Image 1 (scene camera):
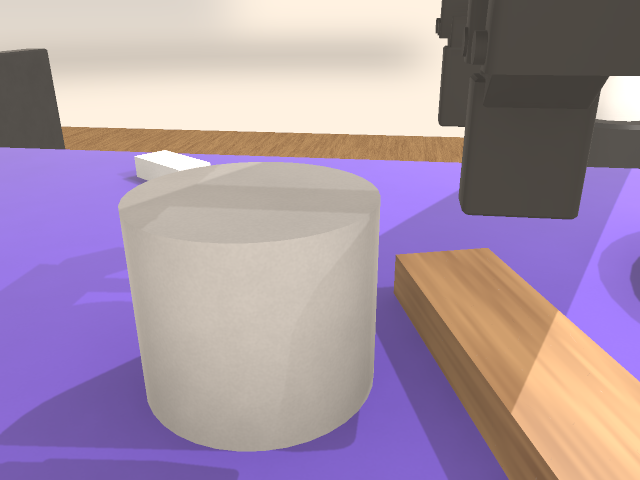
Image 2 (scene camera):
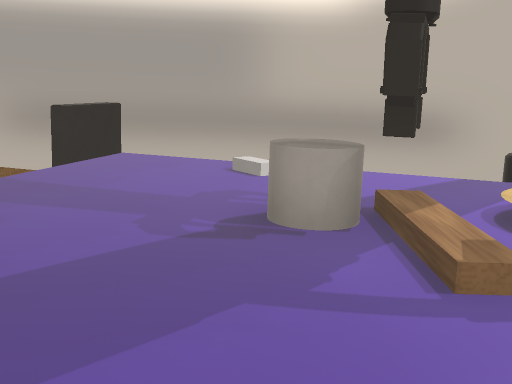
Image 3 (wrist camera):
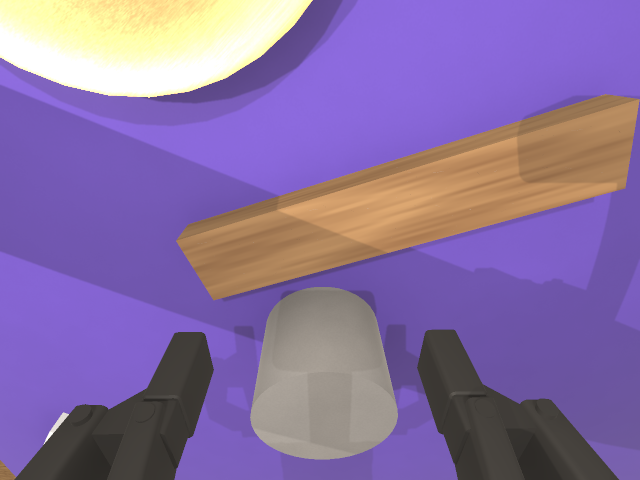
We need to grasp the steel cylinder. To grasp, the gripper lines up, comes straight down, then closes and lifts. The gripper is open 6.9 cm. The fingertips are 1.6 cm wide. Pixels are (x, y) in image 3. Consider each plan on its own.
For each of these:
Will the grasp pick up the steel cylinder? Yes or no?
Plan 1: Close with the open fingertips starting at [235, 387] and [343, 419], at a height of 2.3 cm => No
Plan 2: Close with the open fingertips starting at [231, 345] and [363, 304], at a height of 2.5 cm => No
